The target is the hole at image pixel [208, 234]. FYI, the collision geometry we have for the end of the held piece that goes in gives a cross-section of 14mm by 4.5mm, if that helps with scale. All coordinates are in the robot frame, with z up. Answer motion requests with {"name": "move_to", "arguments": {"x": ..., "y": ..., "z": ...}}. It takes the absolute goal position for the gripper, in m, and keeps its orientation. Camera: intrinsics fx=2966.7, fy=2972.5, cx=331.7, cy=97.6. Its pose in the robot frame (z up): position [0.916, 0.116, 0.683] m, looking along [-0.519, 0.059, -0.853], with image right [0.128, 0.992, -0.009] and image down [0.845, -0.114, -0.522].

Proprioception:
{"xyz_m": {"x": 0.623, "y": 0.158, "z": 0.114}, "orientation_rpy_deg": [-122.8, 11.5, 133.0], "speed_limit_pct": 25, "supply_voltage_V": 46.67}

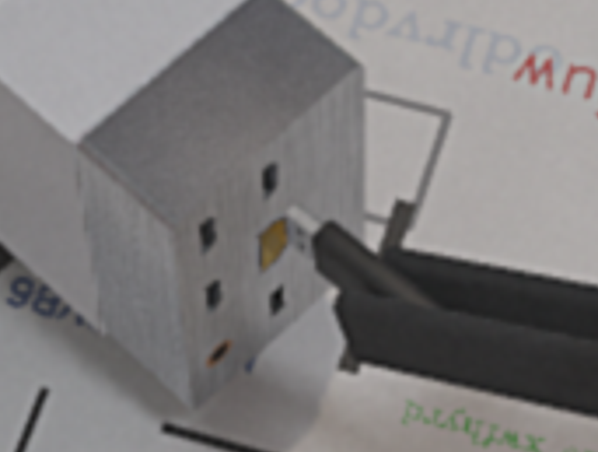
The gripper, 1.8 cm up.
{"name": "move_to", "arguments": {"x": 0.623, "y": 0.158, "z": 0.132}}
